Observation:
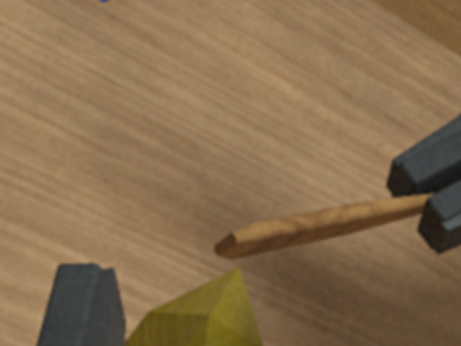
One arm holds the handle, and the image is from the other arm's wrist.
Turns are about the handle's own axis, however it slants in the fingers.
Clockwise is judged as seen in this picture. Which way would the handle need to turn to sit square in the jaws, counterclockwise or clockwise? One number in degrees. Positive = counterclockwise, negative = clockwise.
16
